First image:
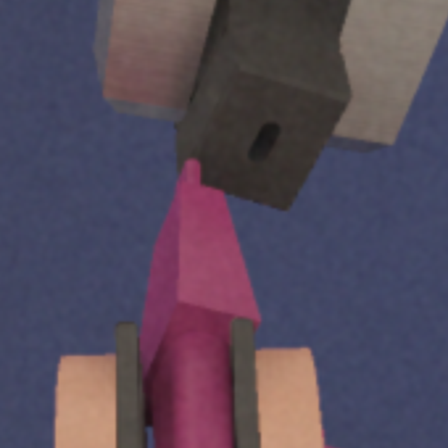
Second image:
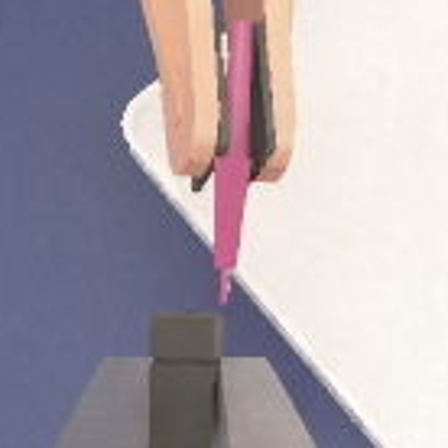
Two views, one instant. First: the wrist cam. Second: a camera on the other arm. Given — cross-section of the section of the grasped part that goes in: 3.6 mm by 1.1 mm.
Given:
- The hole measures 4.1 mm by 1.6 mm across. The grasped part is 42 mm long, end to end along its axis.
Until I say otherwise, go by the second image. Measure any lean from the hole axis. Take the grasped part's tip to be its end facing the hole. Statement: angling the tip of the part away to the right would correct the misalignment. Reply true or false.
true
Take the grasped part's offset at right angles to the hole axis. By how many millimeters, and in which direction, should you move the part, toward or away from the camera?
3.2 mm toward the camera
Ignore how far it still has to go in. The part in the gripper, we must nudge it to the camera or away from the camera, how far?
To the camera, 3.2 mm.
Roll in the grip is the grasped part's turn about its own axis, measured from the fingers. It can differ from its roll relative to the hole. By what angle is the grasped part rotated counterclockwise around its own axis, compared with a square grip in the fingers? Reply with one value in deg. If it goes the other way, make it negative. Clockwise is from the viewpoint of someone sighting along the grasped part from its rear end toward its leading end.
-20
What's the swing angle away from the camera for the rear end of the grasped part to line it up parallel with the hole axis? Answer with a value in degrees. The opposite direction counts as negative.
1
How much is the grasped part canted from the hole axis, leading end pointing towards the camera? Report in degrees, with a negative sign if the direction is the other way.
-1
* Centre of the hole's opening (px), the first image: [264, 142]
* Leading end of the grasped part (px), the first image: [187, 176]
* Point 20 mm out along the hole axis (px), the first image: [290, 323]
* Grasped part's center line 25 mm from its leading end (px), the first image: [192, 411]
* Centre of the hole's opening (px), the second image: [187, 314]
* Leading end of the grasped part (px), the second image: [223, 302]
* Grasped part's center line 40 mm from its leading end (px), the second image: [241, 36]
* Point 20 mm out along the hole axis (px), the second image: [191, 179]
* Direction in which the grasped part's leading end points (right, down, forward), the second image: [-0.07, 1.00, 0.07]
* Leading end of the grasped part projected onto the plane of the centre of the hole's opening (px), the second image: [222, 314]
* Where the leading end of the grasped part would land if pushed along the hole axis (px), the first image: [186, 161]
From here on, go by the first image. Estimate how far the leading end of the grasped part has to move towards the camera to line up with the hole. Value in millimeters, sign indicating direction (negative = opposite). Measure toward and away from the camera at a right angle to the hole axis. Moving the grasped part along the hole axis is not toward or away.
1.0
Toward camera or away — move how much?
1.0 mm toward the camera.
